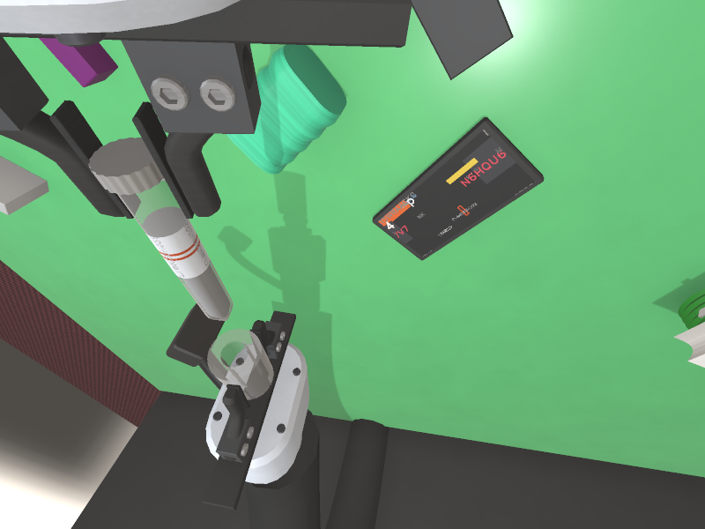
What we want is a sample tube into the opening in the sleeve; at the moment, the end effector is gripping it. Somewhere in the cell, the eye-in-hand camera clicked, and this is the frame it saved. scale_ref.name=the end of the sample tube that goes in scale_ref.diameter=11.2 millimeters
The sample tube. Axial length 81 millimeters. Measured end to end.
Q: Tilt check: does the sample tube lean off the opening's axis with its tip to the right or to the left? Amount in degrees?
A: 0.0 deg
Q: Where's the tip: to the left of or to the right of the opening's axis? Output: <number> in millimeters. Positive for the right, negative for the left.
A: 1.3
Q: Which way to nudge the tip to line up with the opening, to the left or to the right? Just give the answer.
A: Left
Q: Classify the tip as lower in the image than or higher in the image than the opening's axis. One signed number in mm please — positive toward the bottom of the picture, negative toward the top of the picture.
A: -6.1
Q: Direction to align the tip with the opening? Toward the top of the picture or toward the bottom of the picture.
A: Down
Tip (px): (225, 317)
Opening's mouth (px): (234, 353)
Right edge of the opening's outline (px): (248, 353)
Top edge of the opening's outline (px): (237, 340)
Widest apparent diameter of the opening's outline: 30 px
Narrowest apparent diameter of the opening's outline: 25 px
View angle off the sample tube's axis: 30.8 deg
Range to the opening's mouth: 16.9 cm
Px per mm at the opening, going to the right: 2.1
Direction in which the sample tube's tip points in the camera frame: [-0.04, 0.59, 0.81]
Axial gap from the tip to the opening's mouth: 26.4 mm
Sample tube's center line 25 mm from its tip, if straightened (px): (206, 287)
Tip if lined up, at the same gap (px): (218, 331)
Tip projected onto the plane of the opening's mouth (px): (240, 341)
